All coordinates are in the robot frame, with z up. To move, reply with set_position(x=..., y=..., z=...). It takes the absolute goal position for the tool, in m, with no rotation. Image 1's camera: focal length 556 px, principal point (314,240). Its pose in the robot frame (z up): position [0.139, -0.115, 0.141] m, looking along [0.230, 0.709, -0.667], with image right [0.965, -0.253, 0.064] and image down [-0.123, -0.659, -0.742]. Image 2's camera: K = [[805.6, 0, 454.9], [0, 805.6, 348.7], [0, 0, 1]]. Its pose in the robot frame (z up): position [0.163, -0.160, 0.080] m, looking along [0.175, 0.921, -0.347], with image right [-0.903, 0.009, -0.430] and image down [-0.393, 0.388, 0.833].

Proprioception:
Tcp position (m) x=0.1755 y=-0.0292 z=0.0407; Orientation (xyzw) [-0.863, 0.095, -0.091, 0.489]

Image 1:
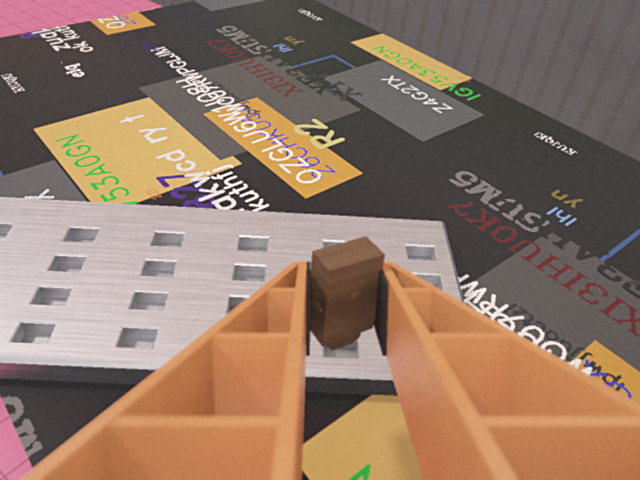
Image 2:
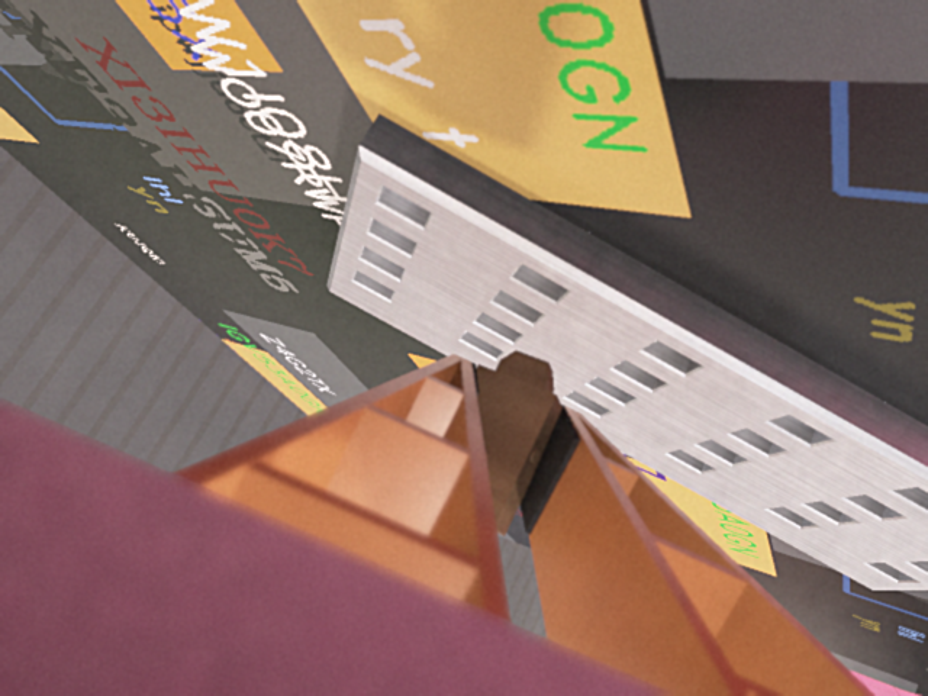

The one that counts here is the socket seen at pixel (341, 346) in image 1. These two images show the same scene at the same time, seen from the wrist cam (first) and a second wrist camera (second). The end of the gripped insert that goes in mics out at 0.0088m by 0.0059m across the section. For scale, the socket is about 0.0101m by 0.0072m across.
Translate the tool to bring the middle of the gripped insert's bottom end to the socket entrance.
set_position(x=0.1820, y=-0.0168, z=0.0209)

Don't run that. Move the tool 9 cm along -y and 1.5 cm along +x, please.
set_position(x=0.1905, y=-0.1192, z=0.0407)
